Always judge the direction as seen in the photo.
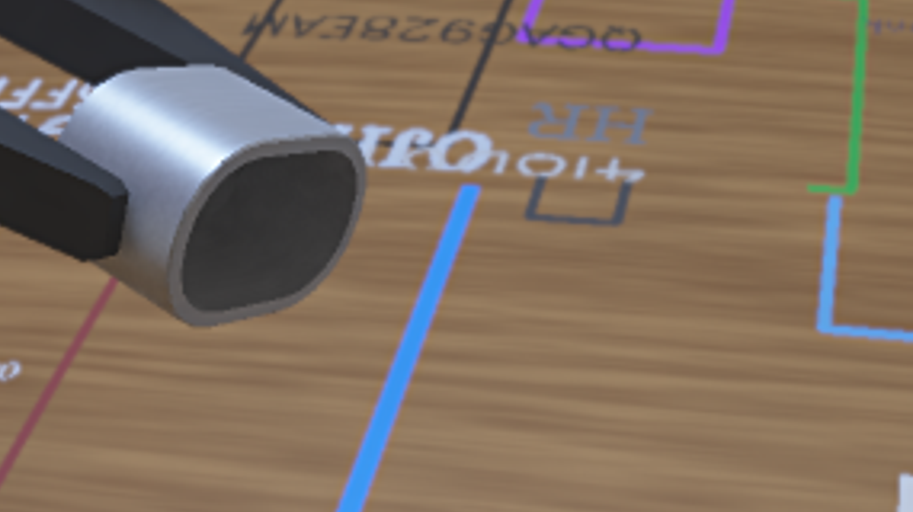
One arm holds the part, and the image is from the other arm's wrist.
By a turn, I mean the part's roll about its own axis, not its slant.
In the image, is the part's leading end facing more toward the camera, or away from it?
toward
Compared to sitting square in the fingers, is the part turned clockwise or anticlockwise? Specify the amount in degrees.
5.5 degrees clockwise
